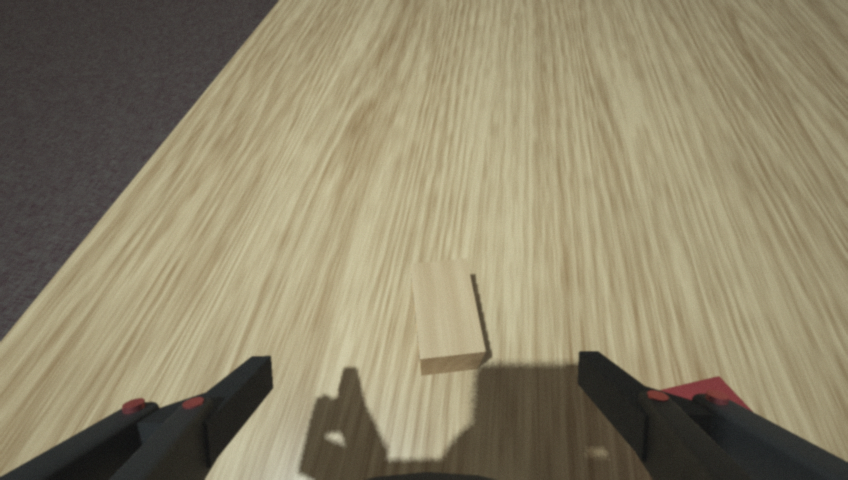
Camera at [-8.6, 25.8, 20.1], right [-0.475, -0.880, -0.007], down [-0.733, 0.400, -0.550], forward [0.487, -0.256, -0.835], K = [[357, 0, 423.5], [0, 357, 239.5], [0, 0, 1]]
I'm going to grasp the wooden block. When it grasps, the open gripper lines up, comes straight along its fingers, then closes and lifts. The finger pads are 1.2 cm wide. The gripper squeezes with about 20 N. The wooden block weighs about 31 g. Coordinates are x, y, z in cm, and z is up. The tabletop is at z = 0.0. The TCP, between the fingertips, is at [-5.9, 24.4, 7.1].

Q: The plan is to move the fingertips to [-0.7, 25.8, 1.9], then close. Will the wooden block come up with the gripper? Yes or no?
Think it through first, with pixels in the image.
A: Open fingertips: [255, 320] and [455, 318]
Their height above the table: 1.9 cm
Way in: a finger hits the wooden block at [474, 347].
Answer: No
